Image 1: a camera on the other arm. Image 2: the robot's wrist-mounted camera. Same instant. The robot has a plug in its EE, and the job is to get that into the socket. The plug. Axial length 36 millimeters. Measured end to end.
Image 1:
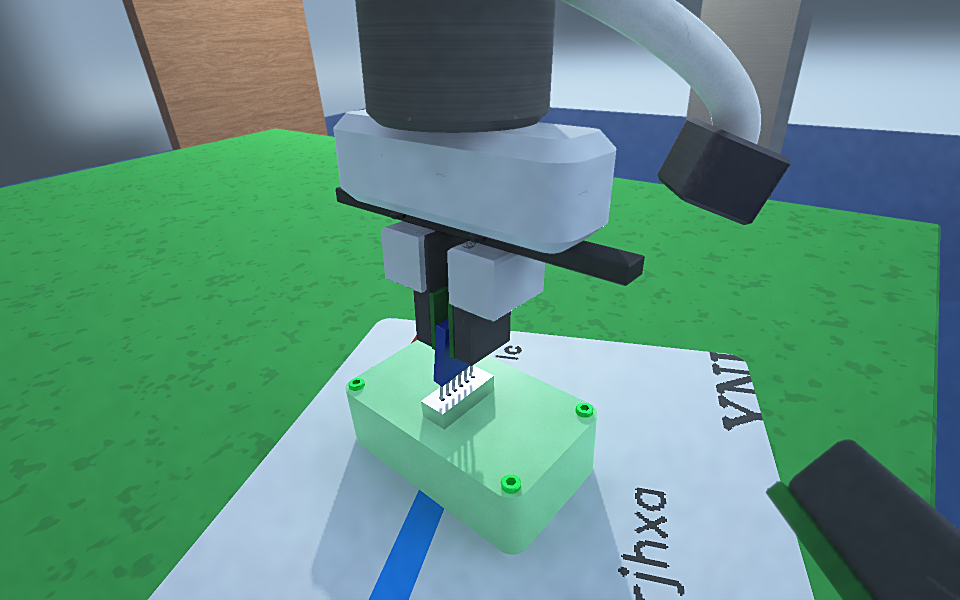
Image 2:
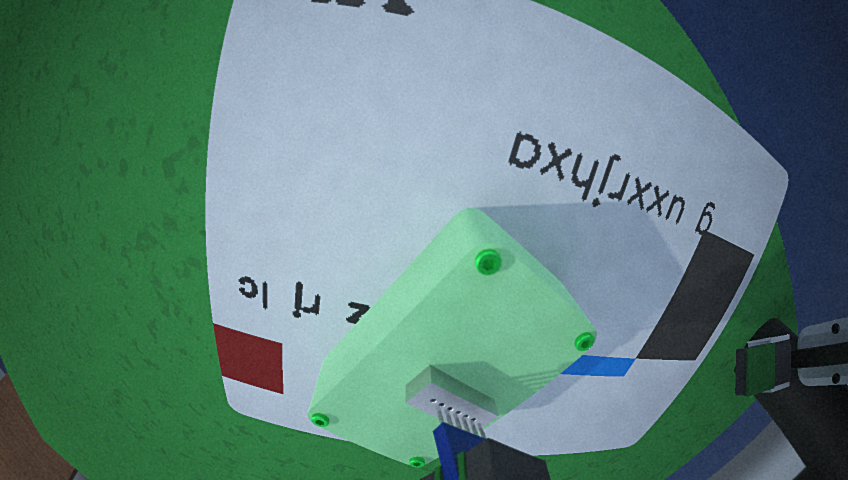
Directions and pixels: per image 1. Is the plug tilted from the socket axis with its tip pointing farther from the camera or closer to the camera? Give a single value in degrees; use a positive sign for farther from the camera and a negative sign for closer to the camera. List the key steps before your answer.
Tip at (456, 386)
10 mm back along its center line: (457, 368)
If it were straight, that would be at (454, 366)
The difference has a component of 2.1 px closer to the camera
At about 1.57 px/mm, that's 2.1 / 1.57 = 1.3 mm
Its rear end leans asin(1.3 / 10) = 7° that way, so its tip points farther from the camera
Answer: 7
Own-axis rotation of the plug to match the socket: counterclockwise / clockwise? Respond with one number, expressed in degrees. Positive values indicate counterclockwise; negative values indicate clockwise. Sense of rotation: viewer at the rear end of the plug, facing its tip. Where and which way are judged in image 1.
-2
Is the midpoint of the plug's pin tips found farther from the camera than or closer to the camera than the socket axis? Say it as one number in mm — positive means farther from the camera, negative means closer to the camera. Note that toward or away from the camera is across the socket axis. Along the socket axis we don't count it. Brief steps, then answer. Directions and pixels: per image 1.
Image 1: tip at (456, 386), socket at (458, 387)
Image 2: tip at (459, 416), socket at (454, 411)
Let g be the gap along the axis, d the offset away from image 1's camera, and s the offset to the right in image 1
s ≈ -0.8 mm
In image 1 it looks 0.6 mm out along the axis: 0.78 g + 0.63 d = 0.6
In image 2 it looks 1.3 mm across the axis (right is positive): -1.0 d + 0.01 s = 1.3
Solving: g = 1.8 mm, d = -1.3 mm
Answer: -1.3
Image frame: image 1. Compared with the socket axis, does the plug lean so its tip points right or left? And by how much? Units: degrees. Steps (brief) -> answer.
Tip at (456, 386)
10 mm back along its center line: (457, 368)
If it were straight, that would be at (454, 366)
The difference has a component of 3.2 px right
At about 2.61 px/mm, that's 3.2 / 2.61 = 1.2 mm
Its rear end leans asin(1.2 / 10) = 7° that way, so its tip points left
Answer: left, 7°
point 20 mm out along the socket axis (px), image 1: (454, 346)
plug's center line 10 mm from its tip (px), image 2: (466, 438)
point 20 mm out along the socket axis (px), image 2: (460, 464)
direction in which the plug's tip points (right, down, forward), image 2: [-0.15, -0.26, 0.95]
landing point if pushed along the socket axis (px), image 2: (458, 412)
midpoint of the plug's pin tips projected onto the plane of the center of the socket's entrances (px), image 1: (456, 390)
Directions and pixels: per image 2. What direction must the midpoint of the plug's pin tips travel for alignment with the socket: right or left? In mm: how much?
left, 1.3 mm
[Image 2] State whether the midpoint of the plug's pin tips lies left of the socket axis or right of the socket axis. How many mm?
right, 1.3 mm
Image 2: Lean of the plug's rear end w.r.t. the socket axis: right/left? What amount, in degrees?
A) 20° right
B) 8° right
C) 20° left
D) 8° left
B
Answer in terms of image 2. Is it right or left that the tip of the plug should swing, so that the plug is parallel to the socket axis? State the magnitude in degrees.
right, 8°
